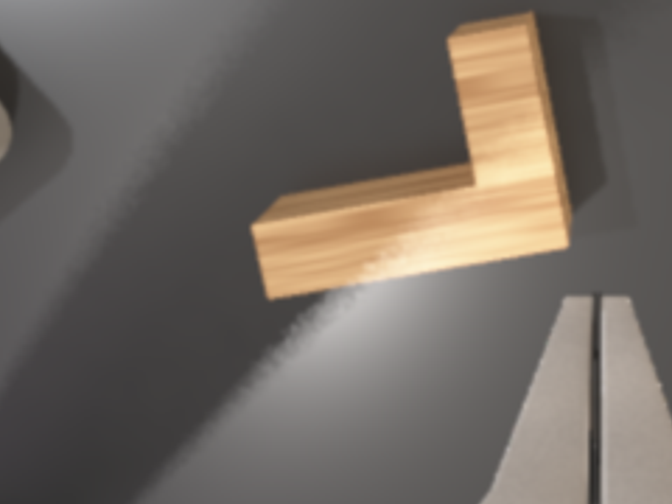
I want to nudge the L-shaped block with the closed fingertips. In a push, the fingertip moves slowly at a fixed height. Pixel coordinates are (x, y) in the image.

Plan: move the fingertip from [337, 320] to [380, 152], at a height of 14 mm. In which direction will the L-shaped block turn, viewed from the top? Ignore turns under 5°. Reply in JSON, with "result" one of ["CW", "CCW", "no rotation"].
{"result": "CW"}
